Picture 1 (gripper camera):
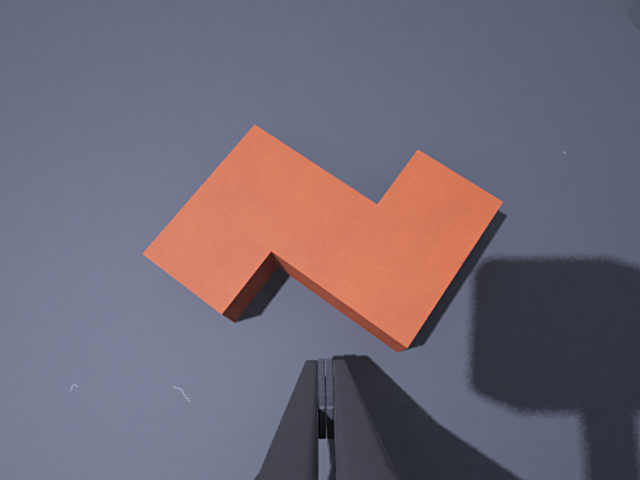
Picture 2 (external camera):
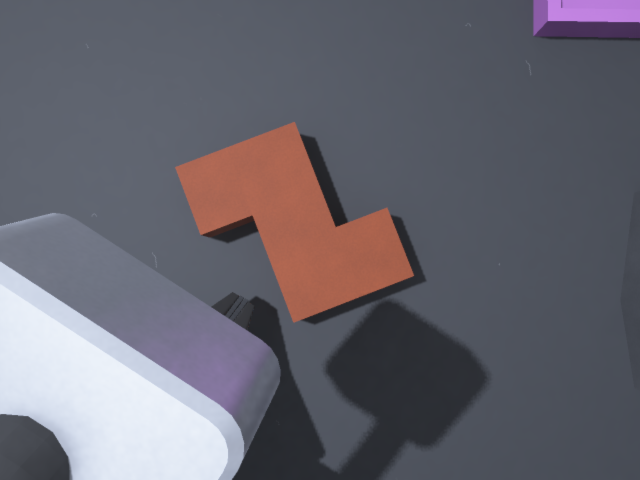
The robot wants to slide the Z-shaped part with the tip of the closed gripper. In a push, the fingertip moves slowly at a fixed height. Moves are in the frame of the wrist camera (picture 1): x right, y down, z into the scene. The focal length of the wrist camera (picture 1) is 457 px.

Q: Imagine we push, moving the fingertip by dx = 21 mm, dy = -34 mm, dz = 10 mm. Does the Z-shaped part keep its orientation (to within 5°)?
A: No.

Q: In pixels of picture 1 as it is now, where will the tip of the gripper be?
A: (395, 248)

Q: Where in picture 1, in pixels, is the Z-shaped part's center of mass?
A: (325, 237)

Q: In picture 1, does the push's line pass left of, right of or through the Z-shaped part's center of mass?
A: Right of it

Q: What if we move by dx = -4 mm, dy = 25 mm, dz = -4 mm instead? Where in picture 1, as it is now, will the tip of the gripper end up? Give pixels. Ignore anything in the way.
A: (312, 471)

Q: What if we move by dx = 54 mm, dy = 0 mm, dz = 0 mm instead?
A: (518, 373)
